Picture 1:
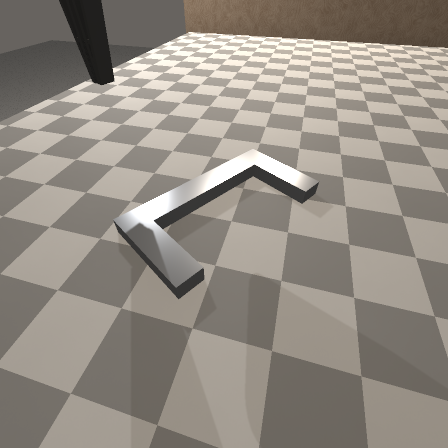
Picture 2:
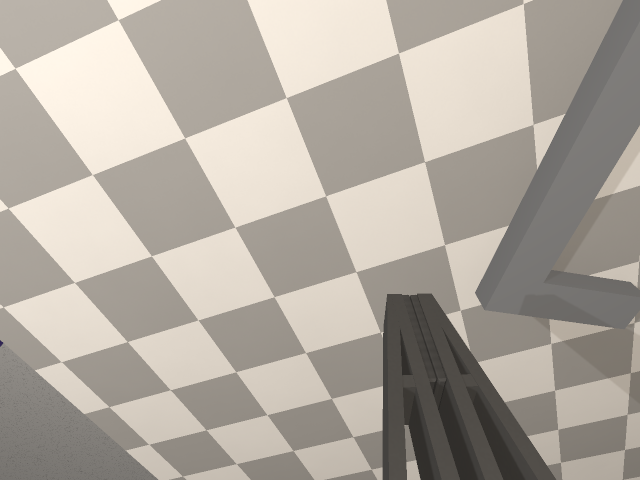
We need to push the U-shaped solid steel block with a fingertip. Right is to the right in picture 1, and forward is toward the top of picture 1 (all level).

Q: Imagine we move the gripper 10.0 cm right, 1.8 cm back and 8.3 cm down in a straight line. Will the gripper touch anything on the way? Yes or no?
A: Yes
